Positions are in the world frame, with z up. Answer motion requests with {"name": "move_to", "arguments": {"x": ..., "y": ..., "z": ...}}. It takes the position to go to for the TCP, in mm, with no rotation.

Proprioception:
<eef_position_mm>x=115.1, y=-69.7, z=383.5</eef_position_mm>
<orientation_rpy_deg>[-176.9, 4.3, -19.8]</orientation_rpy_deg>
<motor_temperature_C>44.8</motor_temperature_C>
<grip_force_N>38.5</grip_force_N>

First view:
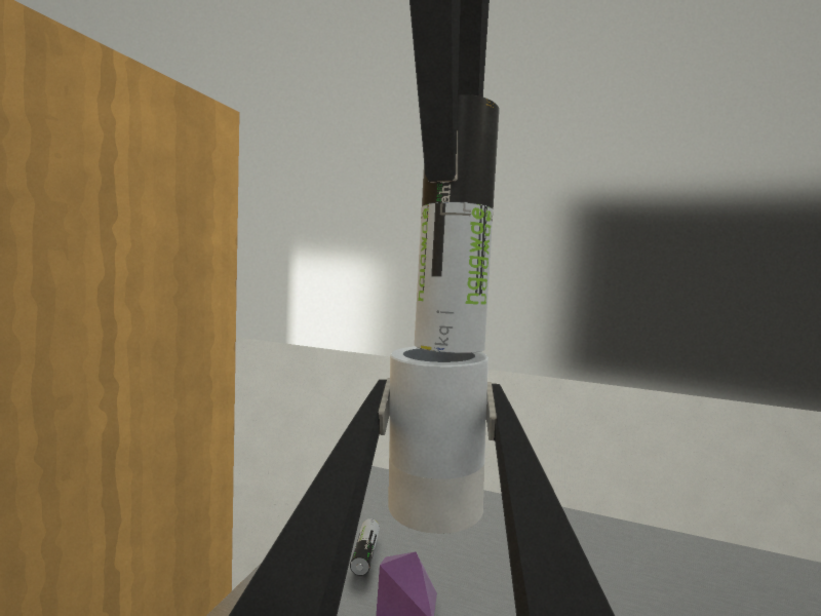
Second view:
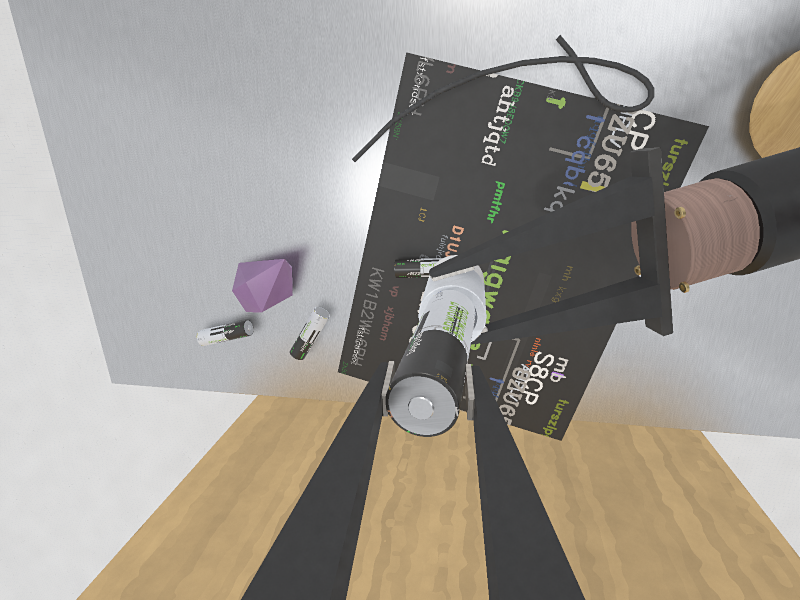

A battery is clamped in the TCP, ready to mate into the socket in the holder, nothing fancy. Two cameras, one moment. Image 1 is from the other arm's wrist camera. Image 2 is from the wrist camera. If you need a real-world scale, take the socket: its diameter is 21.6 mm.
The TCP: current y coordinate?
-69.7
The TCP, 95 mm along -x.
{"name": "move_to", "arguments": {"x": 20.1, "y": -69.7, "z": 383.5}}
